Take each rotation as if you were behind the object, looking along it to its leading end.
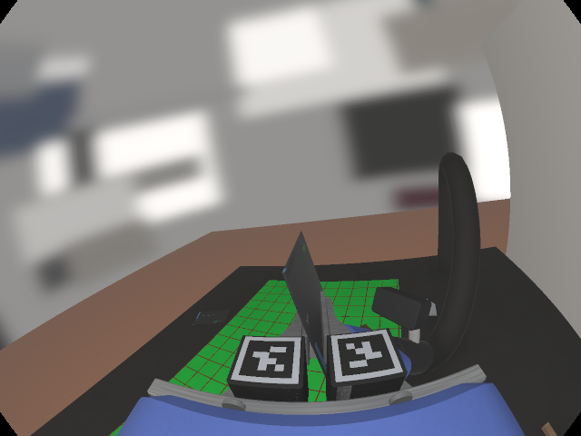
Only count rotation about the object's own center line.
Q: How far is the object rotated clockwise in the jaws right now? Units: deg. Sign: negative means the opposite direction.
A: -16
